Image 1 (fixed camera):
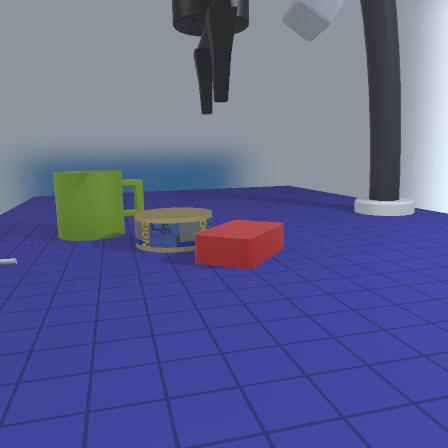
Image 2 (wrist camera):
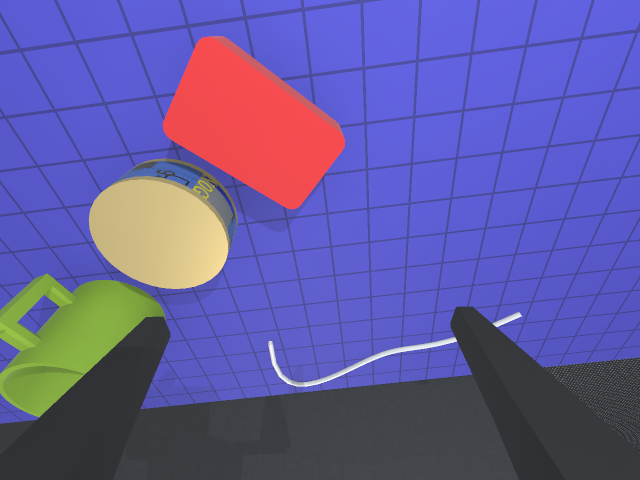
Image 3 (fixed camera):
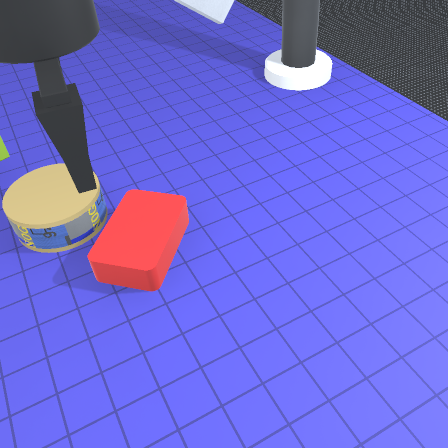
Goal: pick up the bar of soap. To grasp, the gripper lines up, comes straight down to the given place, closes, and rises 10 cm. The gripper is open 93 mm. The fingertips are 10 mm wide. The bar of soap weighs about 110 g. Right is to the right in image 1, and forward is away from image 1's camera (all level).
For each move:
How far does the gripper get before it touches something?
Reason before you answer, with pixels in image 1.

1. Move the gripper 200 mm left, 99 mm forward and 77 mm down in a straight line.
Path of the gripper's tip: (213, 109) to (37, 192)
Height above the table: 136 mm to 59 mm
After 175 mm, a finger hits the mug at (79, 173).
Answer: About 175 mm
